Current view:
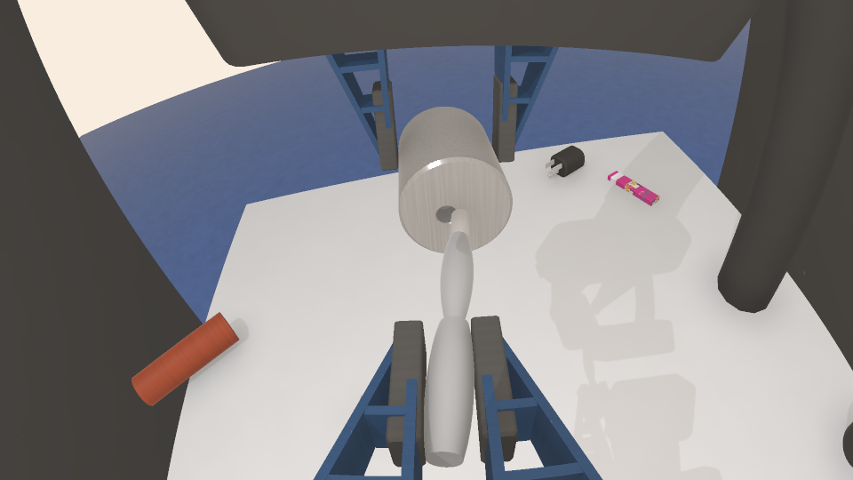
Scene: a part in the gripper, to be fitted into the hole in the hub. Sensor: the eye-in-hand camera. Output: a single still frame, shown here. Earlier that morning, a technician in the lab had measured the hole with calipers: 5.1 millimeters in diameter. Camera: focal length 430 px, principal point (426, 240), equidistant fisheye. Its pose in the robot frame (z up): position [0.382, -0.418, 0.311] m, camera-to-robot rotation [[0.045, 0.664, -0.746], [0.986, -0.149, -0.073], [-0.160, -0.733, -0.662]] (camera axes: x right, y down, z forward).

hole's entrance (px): (446, 215)
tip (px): (460, 215)
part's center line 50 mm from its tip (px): (449, 389)
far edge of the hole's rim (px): (448, 223)
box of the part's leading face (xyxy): [451, 208, 469, 223]
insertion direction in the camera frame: [-0.06, -0.60, 0.80]
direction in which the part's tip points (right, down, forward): [0.09, -0.61, 0.79]
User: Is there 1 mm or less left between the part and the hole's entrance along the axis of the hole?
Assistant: yes
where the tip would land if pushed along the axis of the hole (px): (460, 214)
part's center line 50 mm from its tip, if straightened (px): (495, 387)
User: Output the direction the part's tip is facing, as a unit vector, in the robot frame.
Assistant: [-0.99, 0.12, -0.09]
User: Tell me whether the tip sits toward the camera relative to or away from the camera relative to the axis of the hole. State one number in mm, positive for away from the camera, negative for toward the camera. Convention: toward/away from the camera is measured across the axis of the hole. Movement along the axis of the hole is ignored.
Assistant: 1
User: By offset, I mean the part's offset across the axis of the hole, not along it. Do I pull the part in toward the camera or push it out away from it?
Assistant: Pull it in toward the camera, 1 mm.
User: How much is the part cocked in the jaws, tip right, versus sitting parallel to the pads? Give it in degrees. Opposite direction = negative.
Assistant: 5
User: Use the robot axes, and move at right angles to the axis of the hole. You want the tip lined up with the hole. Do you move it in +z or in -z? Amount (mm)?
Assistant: +z, 1 mm
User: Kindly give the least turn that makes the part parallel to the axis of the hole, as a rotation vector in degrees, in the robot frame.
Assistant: [-1, 1, 8]
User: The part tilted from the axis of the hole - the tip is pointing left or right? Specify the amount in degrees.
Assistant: right, 8 degrees
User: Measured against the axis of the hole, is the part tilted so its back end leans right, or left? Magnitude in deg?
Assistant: left, 8 degrees
